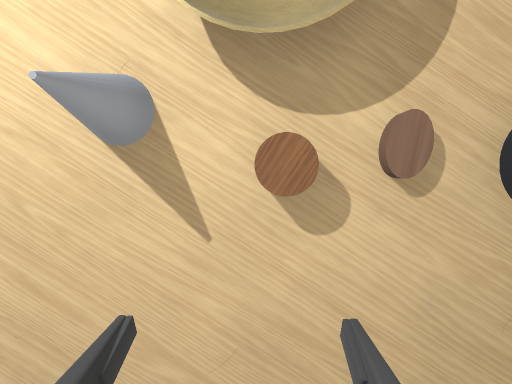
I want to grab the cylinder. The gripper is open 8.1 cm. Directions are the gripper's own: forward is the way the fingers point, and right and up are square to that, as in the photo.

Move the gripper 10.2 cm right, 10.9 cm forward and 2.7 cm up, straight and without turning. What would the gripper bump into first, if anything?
Nothing
